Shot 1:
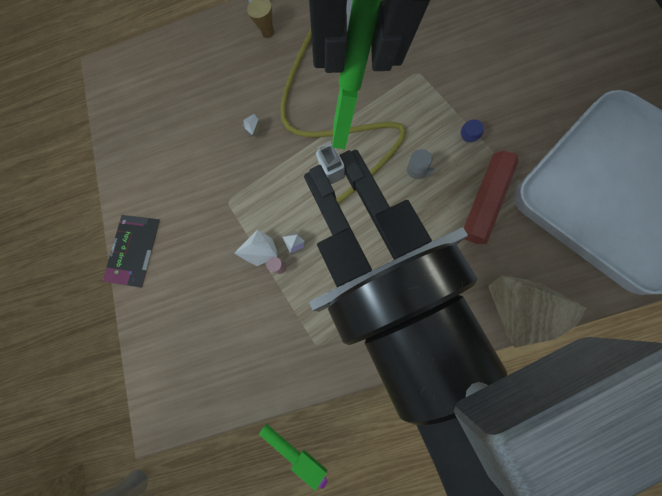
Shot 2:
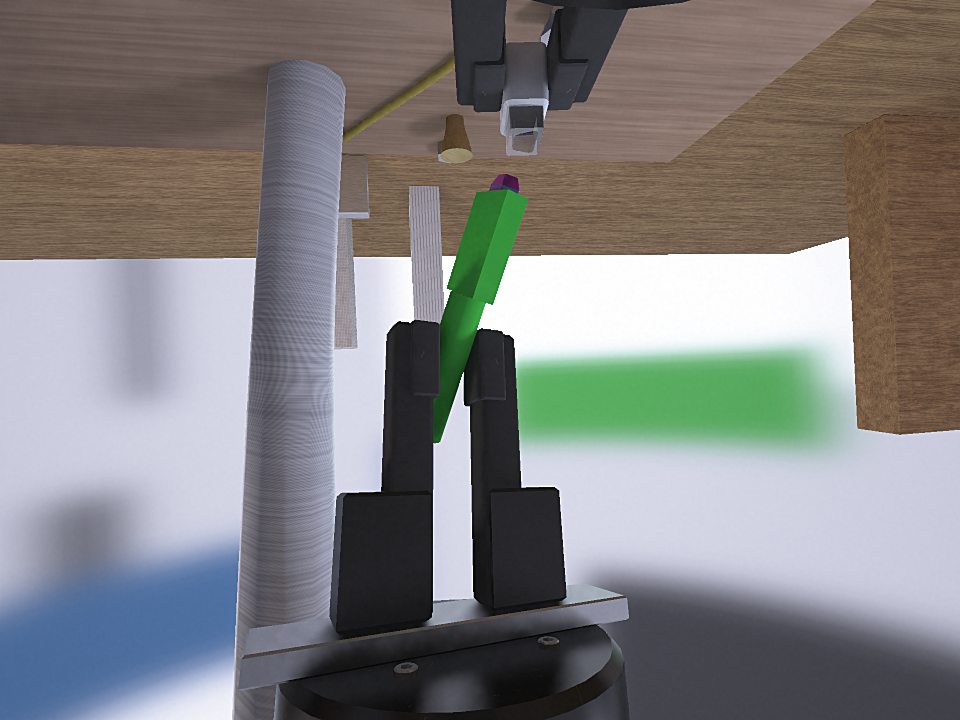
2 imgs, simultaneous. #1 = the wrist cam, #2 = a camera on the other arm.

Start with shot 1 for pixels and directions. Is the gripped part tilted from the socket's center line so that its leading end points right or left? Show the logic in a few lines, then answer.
Leading end at [337, 143]
50 mm back along its center line: [356, 50]
If it were straight, that would be at [328, 79]
The difference has a component of 34.0 px right
At about 2.48 px/mm, that's 34.0 / 2.48 = 13.7 mm
Its rear end leans asin(13.7 / 50) = 16° that way, so its leading end points left
Answer: left
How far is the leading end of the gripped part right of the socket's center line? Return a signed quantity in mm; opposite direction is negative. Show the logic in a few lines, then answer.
Leading end at [337, 143], socket at [328, 153]
Gap along the axis ≈ 11.1 mm
Pushed straight in, it lands at [339, 152]
Its miss has a component of 10.2 px right
Scale that way ≈ 1.69 px/mm
Offset = 10.2 / 1.69 = 6.0 mm
Answer: 6.0
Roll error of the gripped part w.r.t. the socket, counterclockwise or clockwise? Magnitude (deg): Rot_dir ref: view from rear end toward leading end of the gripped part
clockwise, 28°
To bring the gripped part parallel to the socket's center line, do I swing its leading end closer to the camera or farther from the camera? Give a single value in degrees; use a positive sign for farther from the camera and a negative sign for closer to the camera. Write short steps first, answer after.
Leading end at [337, 143]
50 mm back along its center line: [356, 50]
If it were straight, that would be at [328, 79]
The difference has a component of 30.7 px farther from the camera
At about 2.16 px/mm, that's 30.7 / 2.16 = 14.2 mm
Its rear end leans asin(14.2 / 50) = 16° that way, so its leading end points closer to the camera
Answer: 16
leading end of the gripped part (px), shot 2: [507, 176]
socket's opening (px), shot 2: [524, 142]
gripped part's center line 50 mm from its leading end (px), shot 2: [453, 342]
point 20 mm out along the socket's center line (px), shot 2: [527, 210]
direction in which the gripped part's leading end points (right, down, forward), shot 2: [0.31, -0.94, -0.15]
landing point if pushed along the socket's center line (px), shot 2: [505, 138]
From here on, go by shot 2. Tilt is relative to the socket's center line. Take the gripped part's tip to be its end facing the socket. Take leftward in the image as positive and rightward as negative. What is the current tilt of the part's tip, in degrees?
-21°
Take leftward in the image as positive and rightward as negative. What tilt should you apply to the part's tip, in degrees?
21°
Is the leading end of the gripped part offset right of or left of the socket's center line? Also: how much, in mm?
left, 5.3 mm
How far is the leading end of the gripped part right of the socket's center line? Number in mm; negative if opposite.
-5.3
